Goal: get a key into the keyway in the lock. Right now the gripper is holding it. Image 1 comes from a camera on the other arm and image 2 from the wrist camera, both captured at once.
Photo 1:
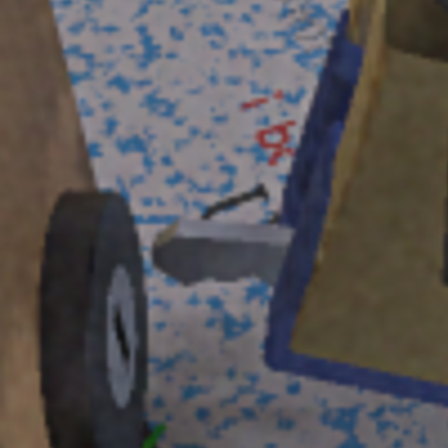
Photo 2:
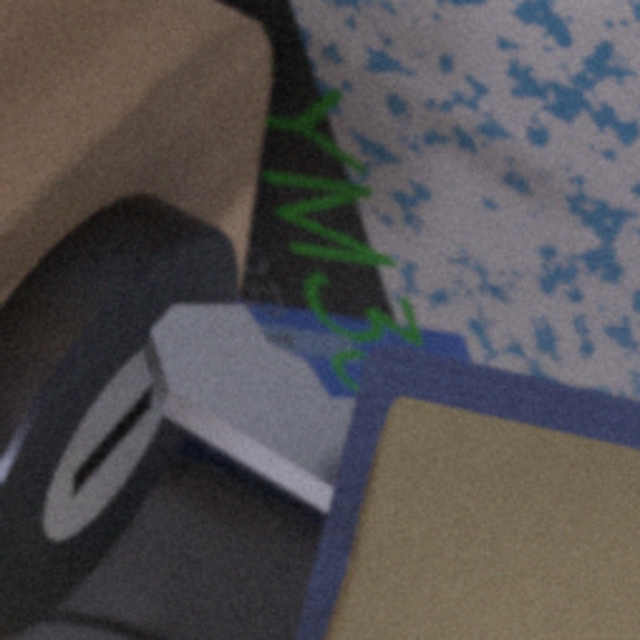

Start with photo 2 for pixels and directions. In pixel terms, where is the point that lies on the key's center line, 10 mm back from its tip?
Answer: (311, 422)

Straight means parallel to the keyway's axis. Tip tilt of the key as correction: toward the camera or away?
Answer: As correction, the tip should be tilted 5.3° away from the camera.

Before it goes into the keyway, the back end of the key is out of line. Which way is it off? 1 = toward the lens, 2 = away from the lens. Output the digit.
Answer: 2

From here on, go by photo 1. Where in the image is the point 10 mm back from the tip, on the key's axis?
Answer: (251, 258)

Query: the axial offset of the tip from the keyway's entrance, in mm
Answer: 1.9 mm

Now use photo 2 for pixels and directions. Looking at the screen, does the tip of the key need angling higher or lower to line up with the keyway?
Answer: Lower

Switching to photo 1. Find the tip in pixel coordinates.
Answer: (154, 251)

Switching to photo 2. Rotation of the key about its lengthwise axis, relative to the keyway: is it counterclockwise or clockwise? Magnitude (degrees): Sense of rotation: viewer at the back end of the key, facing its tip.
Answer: Clockwise, 1.4°

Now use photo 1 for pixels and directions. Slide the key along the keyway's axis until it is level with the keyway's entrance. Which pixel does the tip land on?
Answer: (136, 251)

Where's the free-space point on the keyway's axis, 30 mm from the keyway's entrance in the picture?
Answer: (427, 336)

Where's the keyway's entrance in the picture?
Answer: (121, 336)

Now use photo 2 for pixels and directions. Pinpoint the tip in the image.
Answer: (158, 329)

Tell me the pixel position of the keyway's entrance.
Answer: (113, 438)

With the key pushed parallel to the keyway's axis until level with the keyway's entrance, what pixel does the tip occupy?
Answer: (128, 314)

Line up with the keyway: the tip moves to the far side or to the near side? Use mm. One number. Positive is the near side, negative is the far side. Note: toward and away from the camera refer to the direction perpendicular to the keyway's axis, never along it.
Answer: -9.4

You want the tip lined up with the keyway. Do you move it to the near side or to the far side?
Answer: Far side
